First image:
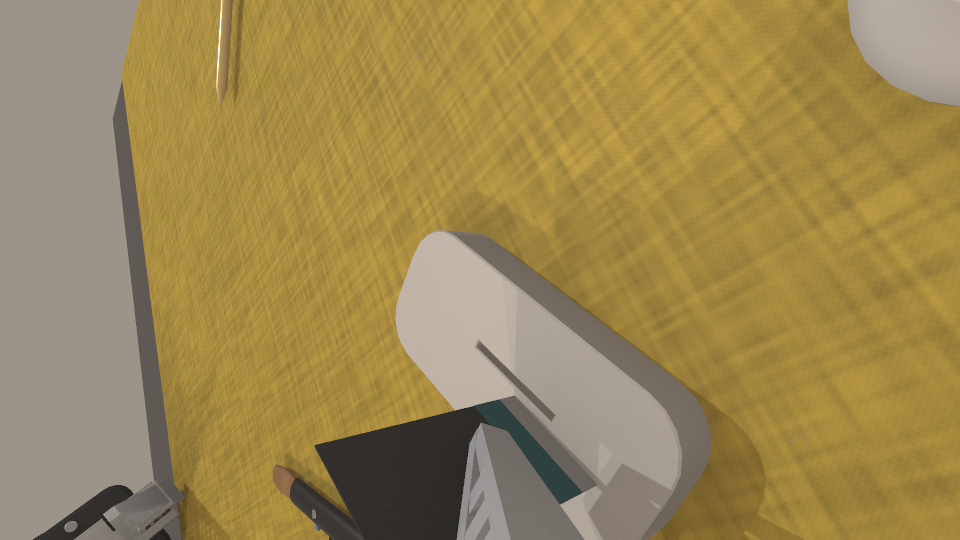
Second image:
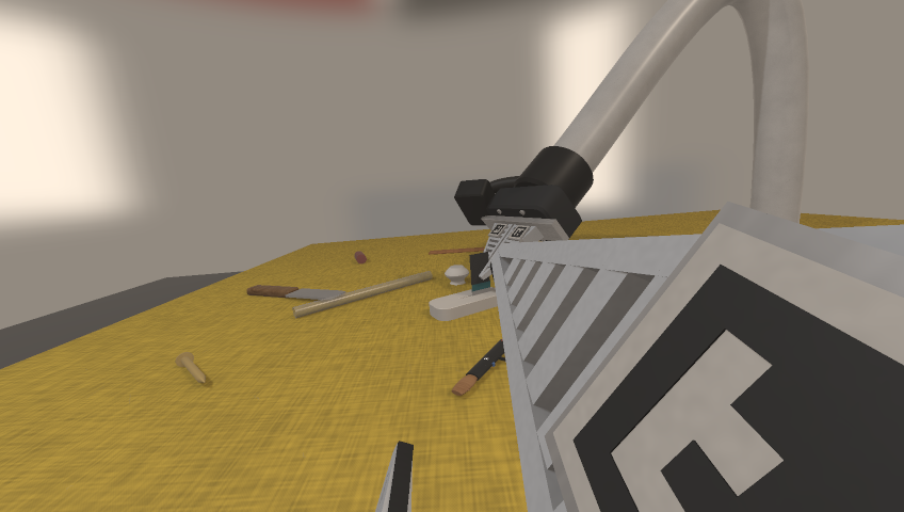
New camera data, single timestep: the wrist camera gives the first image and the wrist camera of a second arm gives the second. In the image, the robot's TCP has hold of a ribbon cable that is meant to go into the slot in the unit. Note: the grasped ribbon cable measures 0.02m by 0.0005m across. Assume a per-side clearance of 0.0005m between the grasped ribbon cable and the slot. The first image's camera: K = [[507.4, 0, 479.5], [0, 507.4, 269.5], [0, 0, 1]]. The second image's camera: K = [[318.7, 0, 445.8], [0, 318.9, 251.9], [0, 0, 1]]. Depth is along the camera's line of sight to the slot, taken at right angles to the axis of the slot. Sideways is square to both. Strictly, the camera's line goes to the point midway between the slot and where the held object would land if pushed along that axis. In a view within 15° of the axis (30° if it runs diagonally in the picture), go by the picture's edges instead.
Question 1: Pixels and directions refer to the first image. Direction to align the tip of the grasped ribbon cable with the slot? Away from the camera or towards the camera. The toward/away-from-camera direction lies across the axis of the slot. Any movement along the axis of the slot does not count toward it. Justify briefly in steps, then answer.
The first image: tip at (552, 437), slot at (511, 378)
The second image: tip at (481, 293), slot at (468, 295)
Let g be the gap along the axis, d the offset away from the first image's camera, and s the offset downward in the first image
s ≈ 11.2 mm
In the first image it looks -4.5 mm out along the axis: 0.68 g + 0.73 d - 0.06 s = -4.5
In the second image it looks 1.5 mm out along the axis: 0.94 g - 0.33 d - 0.04 s = 1.5
Solving: g = 0.2 mm, d = -5.4 mm
=> away
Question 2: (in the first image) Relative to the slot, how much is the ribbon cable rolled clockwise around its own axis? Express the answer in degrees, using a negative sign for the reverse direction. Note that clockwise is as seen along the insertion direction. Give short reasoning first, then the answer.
Across its tip, its midline runs from (515, 397) to (594, 483)
Matched to the slot, that would run from (514, 399) to (595, 481)
So it's rolled about 2° clockwise
=> 2
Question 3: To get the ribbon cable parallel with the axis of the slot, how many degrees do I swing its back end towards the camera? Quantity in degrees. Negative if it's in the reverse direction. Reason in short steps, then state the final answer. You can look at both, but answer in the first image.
If it were straight, the ribbon cable would be seen about 41° from end-on
It's seen about 41° from end-on
Its back end leans 41 - 41 = 0°
=> 0
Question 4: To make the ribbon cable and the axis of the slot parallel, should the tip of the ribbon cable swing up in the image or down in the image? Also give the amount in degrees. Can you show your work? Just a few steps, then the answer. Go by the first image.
Tip at (552, 437)
30 mm back along its center line: (404, 490)
If it were straight, that would be at (404, 490)
The difference has a component of 0.0 px down in the image
At about 8.59 px/mm, that's 0.0 / 8.59 = 0.0 mm
Its back end leans asin(0.0 / 30) = 0° that way
=> 0°
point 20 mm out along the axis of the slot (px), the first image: (423, 397)
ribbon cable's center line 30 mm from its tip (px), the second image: (479, 261)
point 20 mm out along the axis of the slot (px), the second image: (467, 274)
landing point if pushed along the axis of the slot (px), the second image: (481, 293)
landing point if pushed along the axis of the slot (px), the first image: (552, 437)
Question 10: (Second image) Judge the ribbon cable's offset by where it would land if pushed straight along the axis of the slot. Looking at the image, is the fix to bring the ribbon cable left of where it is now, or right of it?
The fix is to bring it left.
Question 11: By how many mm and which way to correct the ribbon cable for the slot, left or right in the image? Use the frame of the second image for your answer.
11.7 mm left
